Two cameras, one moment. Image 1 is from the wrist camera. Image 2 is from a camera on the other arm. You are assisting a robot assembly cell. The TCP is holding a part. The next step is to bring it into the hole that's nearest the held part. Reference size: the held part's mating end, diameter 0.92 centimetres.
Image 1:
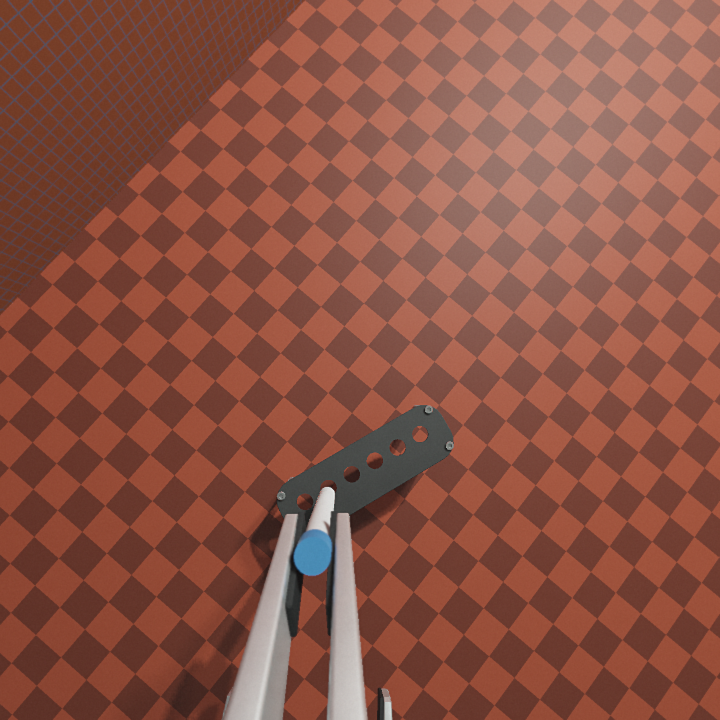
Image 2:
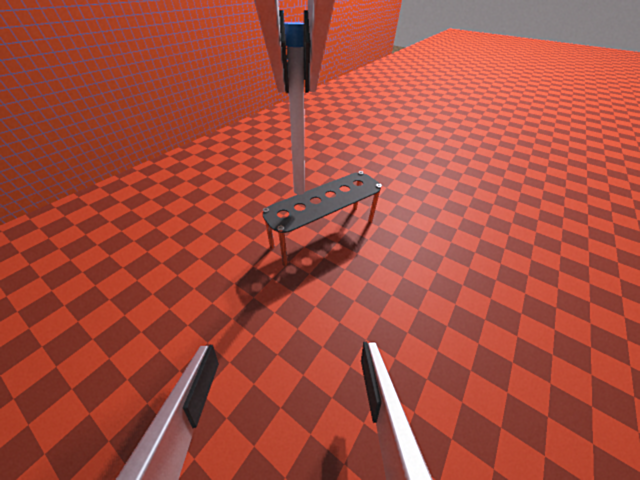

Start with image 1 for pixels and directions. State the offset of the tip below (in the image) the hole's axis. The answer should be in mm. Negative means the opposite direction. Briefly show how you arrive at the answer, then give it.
Tip at (327, 495), hole at (328, 488)
Gap along the axis ≈ 15.4 mm
Pushed straight in, it lands at (328, 488)
Its miss has a component of 0.6 px down in the image
Scale that way ≈ 1.69 px/mm
Offset = 0.6 / 1.69 = 0.4 mm
Answer: 0.4
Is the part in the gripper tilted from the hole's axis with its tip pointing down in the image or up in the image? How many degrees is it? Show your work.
Tip at (327, 495)
50 mm back along its center line: (322, 516)
If it were straight, that would be at (320, 523)
The difference has a component of 6.9 px up in the image
At about 2.38 px/mm, that's 6.9 / 2.38 = 2.9 mm
Its tail end leans asin(2.9 / 50) = 3° that way, so its tip points down in the image
Answer: 3° down
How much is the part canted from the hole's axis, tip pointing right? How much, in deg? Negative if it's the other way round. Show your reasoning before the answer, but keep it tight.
Tip at (327, 495)
50 mm back along its center line: (322, 516)
If it were straight, that would be at (320, 523)
The difference has a component of 1.6 px right
At about 2.31 px/mm, that's 1.6 / 2.31 = 0.7 mm
Its tail end leans asin(0.7 / 50) = 1° that way, so its tip points left
Answer: -1
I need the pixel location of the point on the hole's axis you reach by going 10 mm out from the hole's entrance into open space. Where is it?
(327, 492)
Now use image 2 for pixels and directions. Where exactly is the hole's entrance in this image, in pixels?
(299, 206)
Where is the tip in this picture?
(299, 191)
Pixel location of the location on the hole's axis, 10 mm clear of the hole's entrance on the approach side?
(299, 197)
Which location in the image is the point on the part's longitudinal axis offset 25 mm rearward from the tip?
(298, 162)
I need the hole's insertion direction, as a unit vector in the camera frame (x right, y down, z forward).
[-0.02, 0.66, 0.75]
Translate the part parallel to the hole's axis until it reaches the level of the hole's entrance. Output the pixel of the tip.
(299, 206)
